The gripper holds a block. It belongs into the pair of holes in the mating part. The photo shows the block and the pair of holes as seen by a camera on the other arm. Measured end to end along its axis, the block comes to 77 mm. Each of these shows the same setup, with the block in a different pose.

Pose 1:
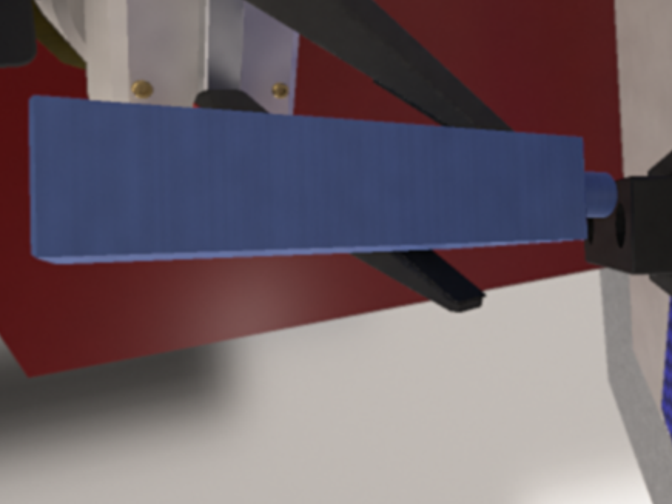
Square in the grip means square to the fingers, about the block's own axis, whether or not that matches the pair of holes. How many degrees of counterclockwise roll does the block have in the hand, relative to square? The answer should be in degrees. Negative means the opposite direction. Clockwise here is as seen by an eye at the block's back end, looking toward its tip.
31

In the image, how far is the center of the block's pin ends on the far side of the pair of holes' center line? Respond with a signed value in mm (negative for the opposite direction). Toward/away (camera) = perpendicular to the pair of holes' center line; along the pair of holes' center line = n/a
-4.9

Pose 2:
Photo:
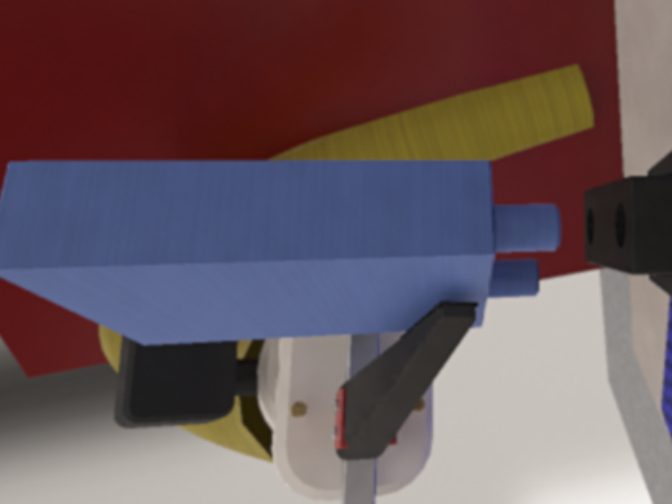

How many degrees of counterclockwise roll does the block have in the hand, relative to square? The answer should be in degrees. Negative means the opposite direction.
3

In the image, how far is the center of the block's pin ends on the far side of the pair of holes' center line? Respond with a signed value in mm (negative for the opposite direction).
-6.3

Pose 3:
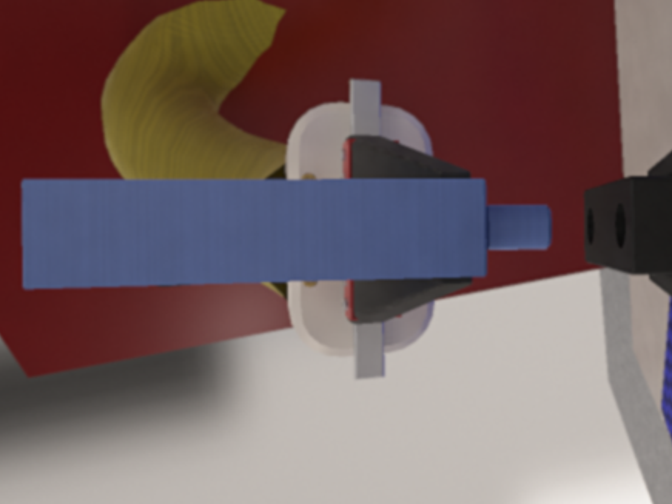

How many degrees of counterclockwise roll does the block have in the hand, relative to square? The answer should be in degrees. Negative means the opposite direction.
0

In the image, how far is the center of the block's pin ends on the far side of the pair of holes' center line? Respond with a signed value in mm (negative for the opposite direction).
0.0

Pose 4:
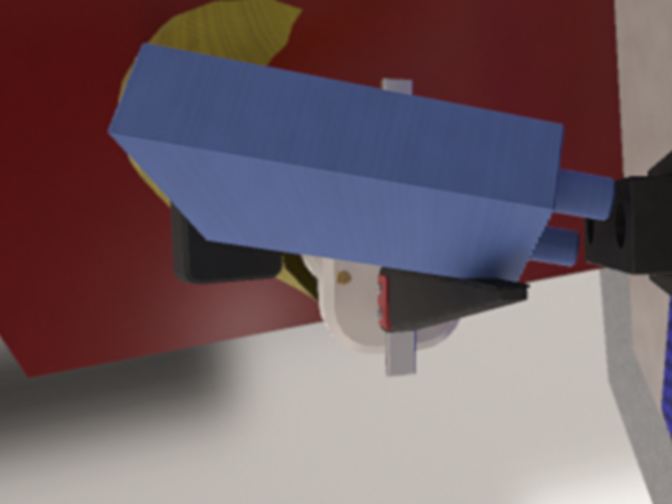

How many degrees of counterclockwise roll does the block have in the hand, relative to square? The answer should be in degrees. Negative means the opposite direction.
20

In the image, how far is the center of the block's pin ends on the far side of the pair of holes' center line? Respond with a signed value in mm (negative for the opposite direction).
0.0

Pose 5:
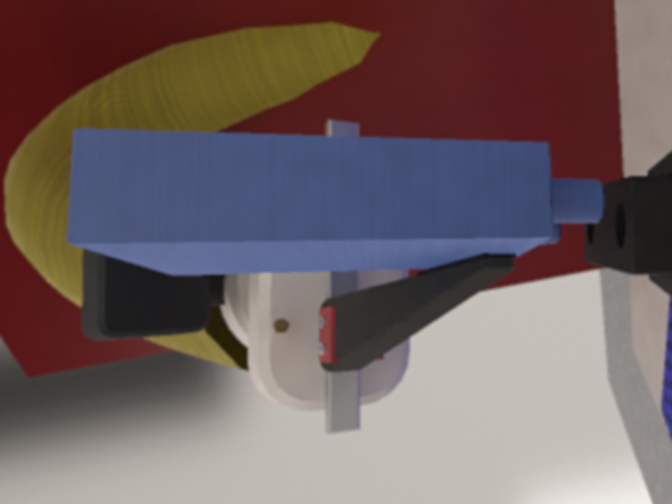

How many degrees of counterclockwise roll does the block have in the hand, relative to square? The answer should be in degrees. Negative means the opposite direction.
0

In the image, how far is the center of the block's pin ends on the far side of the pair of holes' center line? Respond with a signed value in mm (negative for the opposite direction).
0.1

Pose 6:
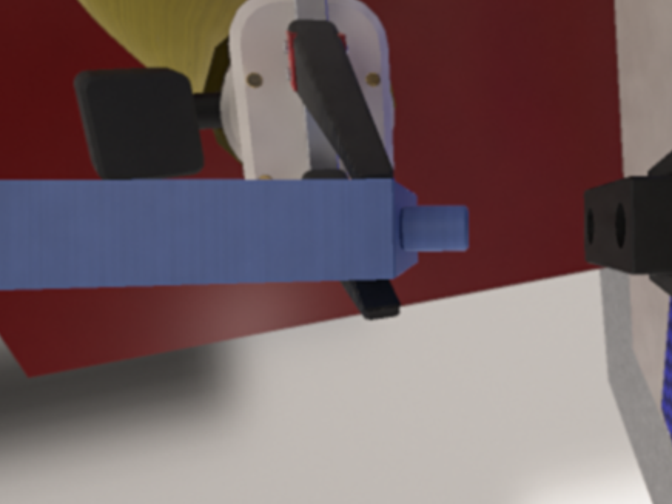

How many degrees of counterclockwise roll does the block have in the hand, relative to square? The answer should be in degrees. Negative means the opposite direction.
18

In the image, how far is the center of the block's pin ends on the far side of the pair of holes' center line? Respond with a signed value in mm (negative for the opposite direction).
0.0

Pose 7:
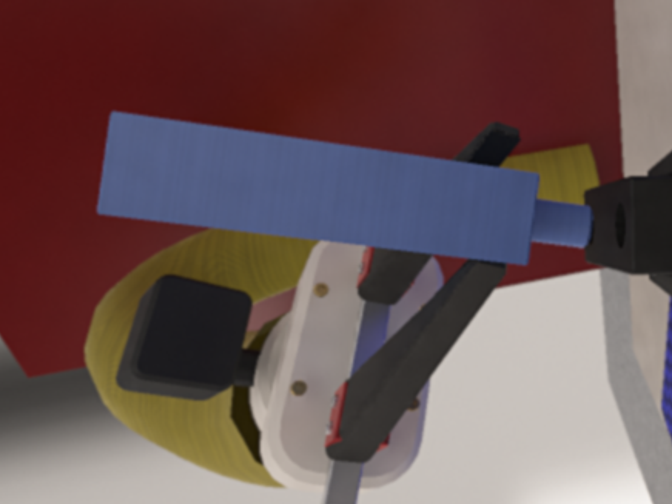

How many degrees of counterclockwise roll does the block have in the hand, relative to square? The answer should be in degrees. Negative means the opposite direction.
-27

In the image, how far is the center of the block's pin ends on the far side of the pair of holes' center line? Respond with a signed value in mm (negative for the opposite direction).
4.6

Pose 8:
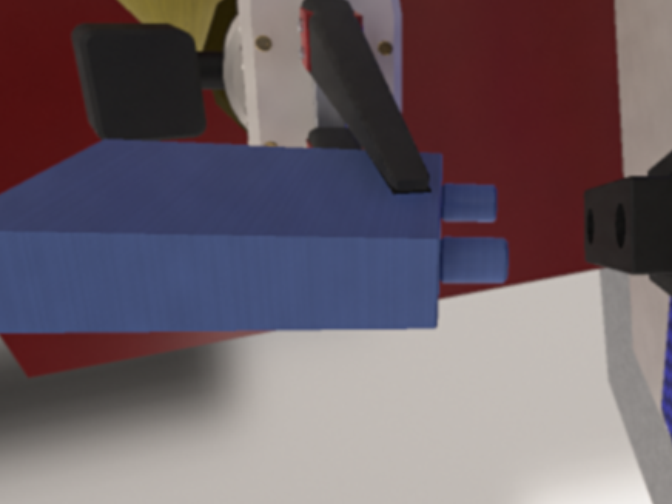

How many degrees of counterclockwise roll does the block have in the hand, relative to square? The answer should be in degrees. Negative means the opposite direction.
0

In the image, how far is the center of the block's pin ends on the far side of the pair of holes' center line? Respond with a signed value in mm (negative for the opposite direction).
-2.6
